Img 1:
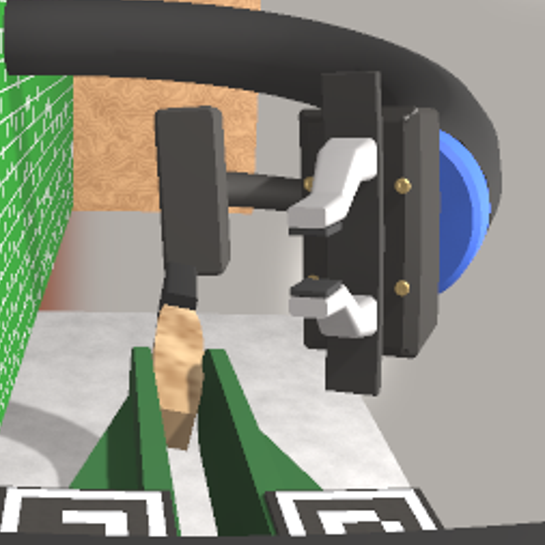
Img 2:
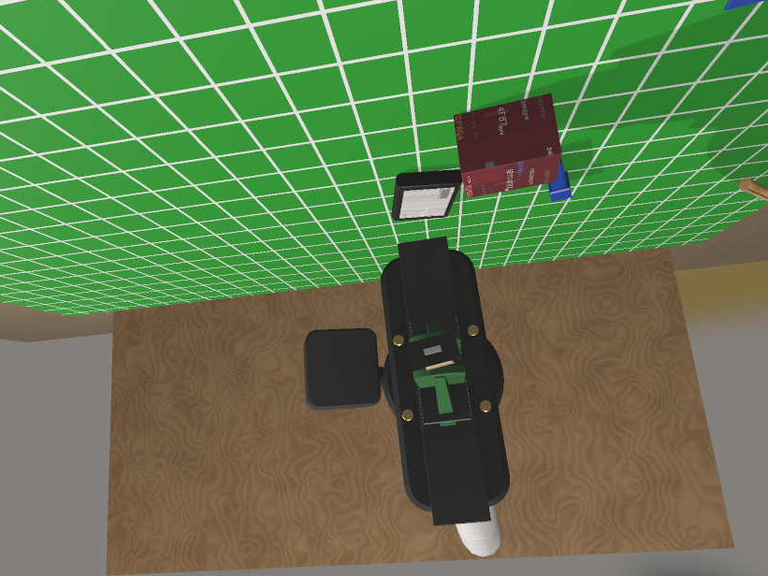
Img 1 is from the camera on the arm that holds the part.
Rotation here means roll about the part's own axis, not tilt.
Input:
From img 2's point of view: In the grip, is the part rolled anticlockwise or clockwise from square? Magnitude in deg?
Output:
anticlockwise, 7°

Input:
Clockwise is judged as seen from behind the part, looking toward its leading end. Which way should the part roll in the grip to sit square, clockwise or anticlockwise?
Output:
anticlockwise

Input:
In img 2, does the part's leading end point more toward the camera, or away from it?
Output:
toward
